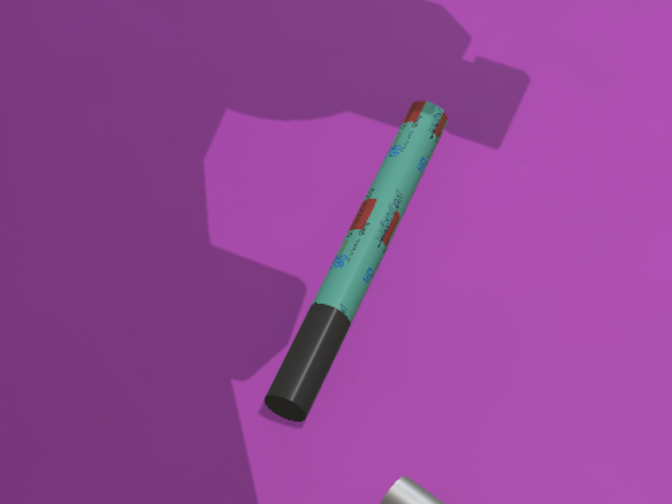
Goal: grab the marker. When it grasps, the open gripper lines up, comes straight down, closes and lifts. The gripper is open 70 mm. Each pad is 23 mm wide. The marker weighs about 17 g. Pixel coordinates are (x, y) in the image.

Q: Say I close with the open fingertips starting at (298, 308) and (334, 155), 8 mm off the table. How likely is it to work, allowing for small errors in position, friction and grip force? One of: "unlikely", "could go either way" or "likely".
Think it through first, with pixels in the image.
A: Way in: a finger hits the marker at (325, 314).
Answer: unlikely
